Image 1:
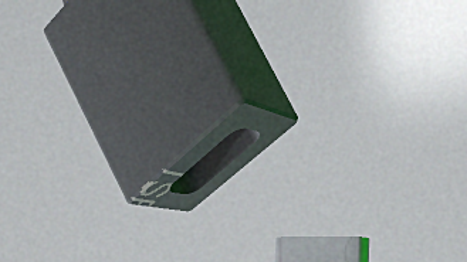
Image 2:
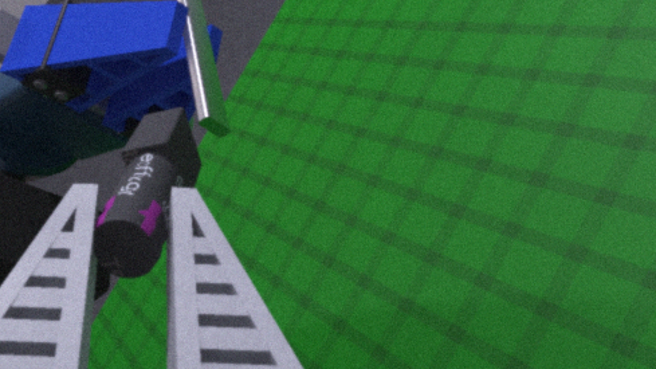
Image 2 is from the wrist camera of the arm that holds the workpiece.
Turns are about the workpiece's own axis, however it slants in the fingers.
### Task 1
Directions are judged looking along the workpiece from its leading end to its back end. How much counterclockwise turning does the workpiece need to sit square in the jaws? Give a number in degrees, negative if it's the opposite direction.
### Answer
21
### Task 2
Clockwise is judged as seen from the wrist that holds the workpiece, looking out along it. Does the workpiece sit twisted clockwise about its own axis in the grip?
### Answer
no
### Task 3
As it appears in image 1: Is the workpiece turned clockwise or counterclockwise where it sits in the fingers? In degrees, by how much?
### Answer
21 deg clockwise
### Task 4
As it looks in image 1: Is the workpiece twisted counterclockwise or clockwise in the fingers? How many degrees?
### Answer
21 deg clockwise
